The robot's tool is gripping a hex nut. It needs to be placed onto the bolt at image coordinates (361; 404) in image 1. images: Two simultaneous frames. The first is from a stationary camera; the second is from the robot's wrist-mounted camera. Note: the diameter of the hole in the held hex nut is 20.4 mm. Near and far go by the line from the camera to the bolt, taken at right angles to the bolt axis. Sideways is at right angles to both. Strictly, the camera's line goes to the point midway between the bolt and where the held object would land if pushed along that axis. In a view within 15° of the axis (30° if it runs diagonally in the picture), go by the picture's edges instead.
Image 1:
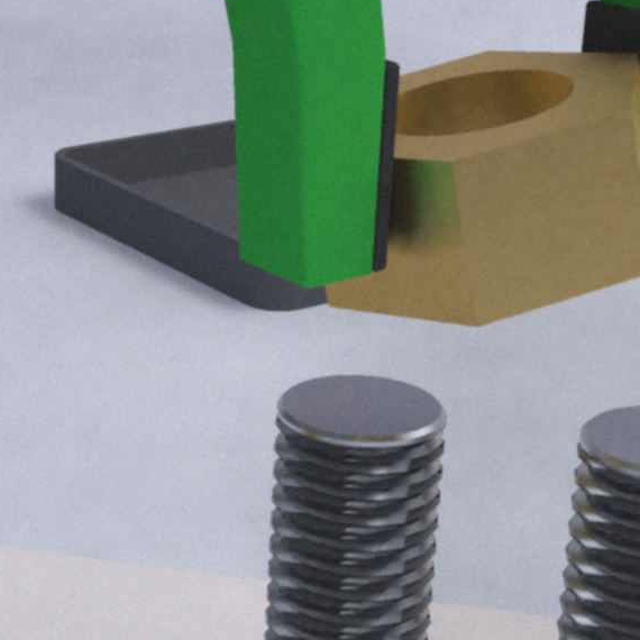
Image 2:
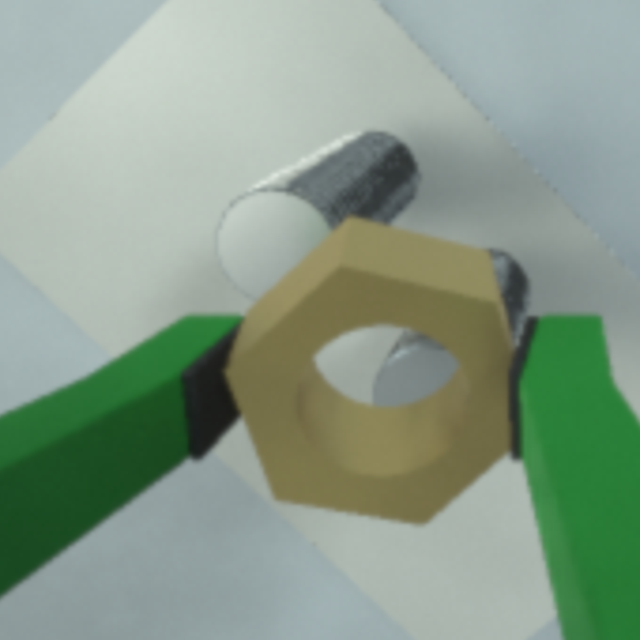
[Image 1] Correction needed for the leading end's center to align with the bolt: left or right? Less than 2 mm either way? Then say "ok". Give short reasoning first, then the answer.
Leading end at (494, 258), bolt at (361, 404)
Gap along the axis ≈ 22.9 mm
Pushed straight on, it lands at (476, 460)
Its miss has a component of 119.0 px right
Scale that way ≈ 9.12 px/mm
Offset = 119.0 / 9.12 = 13.0 mm
Final answer: left
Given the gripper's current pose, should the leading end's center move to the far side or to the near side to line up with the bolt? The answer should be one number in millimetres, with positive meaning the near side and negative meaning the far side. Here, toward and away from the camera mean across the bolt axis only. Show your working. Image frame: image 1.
Image 1: leading end at (494, 258), bolt at (361, 404)
Image 2: leading end at (389, 340), bolt at (431, 401)
Let g be the gap along the axis, d the offset away from image 1's camera, and s the offset to the right in image 1
s ≈ 13.0 mm
In image 1 it looks 16.0 mm out along the axis: 0.92 g + 0.38 d - 0.01 s = 16.0
In image 2 it looks -5.0 mm out along the axis: 0.43 g + 0.87 d - 0.26 s = -5.0
Solving: g = 23.0 mm, d = -13.2 mm
Final answer: -13.2
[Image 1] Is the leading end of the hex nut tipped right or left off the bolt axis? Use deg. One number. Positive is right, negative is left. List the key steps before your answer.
Leading end at (494, 258)
10 mm back along its center line: (480, 167)
If it were straight, that would be at (502, 165)
The difference has a component of 21.9 px left
At about 9.99 px/mm, that's 21.9 / 9.99 = 2.2 mm
Its back end leans asin(2.2 / 10) = 13° that way, so its leading end points right
Final answer: 13
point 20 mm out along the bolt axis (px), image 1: (372, 237)
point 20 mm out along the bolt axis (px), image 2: (403, 457)
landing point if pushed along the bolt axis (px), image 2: (423, 290)
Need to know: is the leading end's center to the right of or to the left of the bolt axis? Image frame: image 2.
left
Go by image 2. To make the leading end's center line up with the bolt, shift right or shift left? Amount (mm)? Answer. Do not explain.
9.8 mm right
